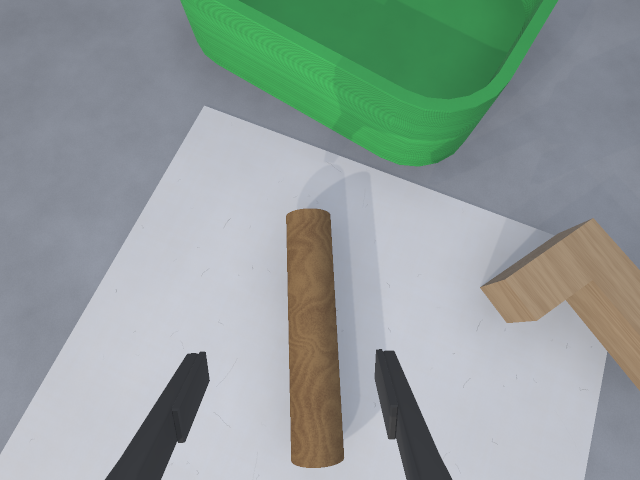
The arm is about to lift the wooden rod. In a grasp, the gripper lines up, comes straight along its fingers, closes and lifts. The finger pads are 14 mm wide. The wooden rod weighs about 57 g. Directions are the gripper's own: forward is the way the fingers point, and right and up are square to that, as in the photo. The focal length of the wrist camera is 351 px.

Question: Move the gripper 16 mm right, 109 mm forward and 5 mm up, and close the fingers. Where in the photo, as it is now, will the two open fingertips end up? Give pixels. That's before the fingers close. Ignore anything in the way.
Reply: [279, 249] and [373, 248]

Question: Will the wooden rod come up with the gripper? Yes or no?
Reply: Yes
